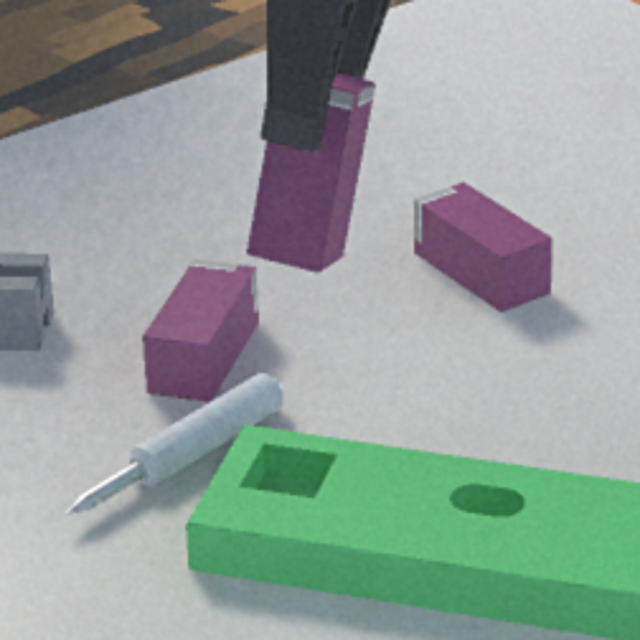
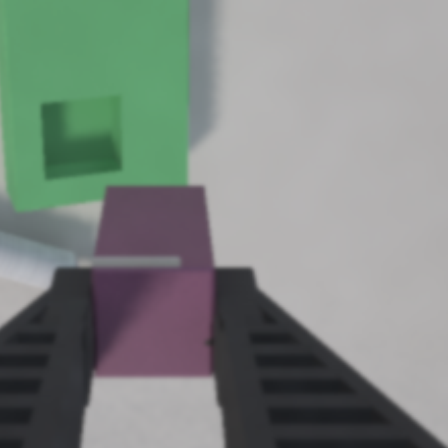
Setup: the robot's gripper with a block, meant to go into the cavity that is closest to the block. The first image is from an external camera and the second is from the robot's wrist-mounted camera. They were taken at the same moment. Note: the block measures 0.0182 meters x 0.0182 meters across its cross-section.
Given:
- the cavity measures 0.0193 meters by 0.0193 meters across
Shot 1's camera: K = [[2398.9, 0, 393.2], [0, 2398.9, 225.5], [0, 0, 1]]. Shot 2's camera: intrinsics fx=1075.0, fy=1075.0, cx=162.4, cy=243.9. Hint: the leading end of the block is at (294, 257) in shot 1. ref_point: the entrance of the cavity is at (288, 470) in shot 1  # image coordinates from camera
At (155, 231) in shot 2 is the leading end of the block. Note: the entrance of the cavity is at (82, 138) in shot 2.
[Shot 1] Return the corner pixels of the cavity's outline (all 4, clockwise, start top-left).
(263, 443), (337, 454), (314, 498), (238, 486)
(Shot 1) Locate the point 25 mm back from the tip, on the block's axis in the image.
(313, 154)
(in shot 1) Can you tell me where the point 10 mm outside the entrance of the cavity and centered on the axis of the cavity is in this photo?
(287, 436)
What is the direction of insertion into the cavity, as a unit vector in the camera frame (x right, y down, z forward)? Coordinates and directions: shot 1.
[0.01, 0.87, 0.49]
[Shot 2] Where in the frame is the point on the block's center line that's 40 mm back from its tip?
(153, 316)
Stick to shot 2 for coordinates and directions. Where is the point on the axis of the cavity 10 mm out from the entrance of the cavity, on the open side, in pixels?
(93, 152)
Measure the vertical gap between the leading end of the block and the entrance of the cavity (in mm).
60.2 mm
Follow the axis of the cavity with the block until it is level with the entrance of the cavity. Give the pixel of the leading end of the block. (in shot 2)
(78, 125)
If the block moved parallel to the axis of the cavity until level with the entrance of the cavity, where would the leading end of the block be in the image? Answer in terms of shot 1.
(303, 470)
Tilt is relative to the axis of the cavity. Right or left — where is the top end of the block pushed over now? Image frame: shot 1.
It is pushed over to the right.
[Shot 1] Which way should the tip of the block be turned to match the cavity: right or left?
Right
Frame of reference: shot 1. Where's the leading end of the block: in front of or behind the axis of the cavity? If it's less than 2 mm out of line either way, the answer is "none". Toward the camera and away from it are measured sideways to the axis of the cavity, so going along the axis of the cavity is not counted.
none
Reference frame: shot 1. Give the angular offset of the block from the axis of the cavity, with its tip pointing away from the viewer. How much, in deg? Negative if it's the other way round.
-15
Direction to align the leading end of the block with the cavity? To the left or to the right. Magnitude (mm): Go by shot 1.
Left, 3.5 mm
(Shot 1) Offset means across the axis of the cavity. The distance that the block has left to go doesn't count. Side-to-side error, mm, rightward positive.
3.5 mm
